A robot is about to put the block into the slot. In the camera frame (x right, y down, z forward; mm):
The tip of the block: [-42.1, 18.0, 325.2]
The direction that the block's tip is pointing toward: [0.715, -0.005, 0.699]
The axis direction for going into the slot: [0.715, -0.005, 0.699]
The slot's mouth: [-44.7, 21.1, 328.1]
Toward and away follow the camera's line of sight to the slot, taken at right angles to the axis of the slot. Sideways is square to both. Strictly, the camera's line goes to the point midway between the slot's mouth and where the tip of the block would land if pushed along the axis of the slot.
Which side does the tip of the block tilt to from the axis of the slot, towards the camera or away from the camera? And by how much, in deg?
0°
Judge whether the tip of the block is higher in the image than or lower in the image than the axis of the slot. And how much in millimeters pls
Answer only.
3 mm higher
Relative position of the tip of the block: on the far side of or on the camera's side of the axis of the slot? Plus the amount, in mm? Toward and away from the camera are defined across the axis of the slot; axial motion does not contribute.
4 mm to the camera's side
